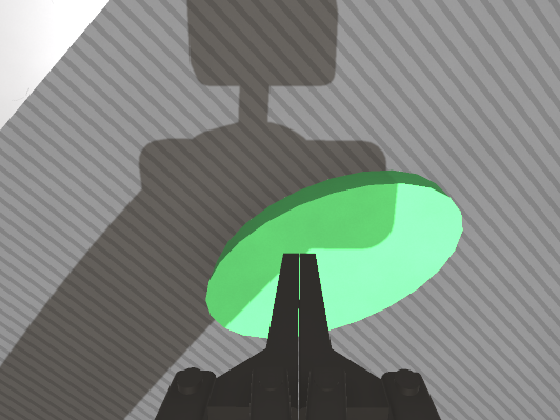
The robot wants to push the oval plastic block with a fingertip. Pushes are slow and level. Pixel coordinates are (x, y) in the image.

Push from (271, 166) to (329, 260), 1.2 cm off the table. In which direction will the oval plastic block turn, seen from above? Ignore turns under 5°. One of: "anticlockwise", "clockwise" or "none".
none
